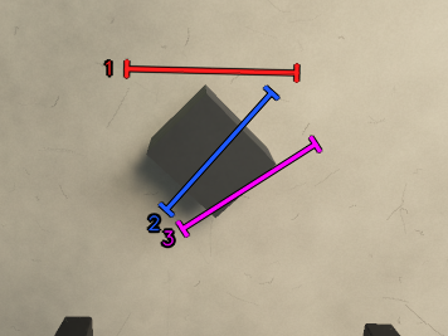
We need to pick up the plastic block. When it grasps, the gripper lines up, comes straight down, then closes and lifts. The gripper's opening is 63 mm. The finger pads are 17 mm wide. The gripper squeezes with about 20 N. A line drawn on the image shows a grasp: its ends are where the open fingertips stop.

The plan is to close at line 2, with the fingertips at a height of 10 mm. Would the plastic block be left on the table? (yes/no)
no
